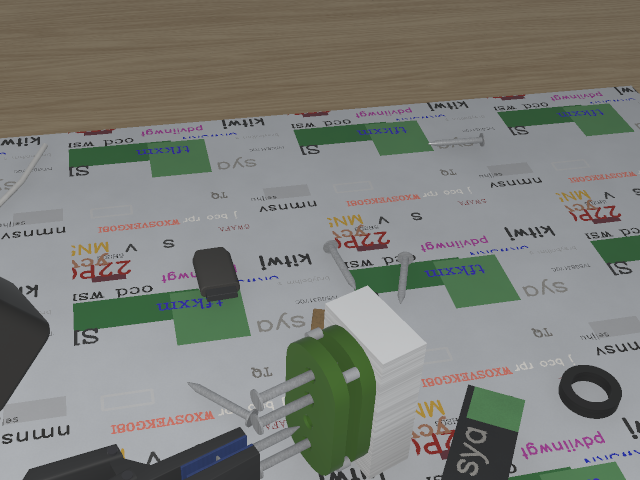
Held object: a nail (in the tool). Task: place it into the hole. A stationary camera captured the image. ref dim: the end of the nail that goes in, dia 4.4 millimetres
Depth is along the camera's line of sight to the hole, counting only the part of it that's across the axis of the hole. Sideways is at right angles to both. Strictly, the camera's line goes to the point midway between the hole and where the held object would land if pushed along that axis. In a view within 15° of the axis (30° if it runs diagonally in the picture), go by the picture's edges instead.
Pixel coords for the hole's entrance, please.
(308, 421)
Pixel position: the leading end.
(299, 426)
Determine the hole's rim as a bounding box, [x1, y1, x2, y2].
[304, 415, 311, 427]
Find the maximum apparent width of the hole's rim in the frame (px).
13
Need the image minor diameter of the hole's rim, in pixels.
5
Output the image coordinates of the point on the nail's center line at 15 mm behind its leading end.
(270, 440)
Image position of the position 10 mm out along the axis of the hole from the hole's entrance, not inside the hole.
(289, 431)
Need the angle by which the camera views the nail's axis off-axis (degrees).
69.0
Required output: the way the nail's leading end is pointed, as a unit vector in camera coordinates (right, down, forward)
[0.83, -0.32, 0.45]
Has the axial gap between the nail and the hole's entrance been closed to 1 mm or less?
No
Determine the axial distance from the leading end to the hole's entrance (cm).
0.49
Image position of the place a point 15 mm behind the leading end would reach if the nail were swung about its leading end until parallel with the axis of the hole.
(270, 440)
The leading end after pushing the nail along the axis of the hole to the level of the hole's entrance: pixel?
(308, 422)
